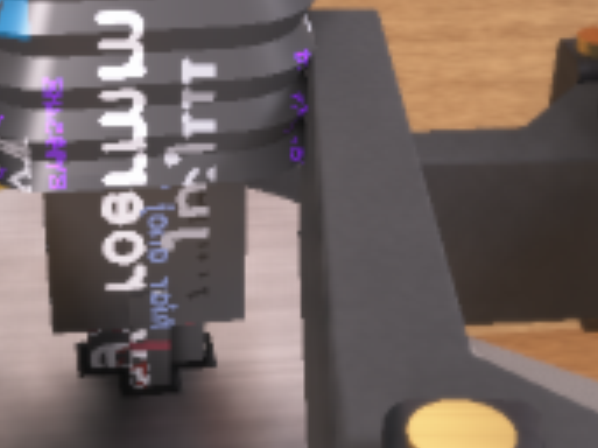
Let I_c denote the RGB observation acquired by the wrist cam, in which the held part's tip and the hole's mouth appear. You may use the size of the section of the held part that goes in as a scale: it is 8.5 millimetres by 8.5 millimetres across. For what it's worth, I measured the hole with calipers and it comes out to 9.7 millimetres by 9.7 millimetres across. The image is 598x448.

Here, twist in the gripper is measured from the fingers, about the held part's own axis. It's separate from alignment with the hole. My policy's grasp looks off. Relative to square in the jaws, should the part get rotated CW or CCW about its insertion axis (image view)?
CW
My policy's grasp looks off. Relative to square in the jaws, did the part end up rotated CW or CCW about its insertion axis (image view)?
CCW
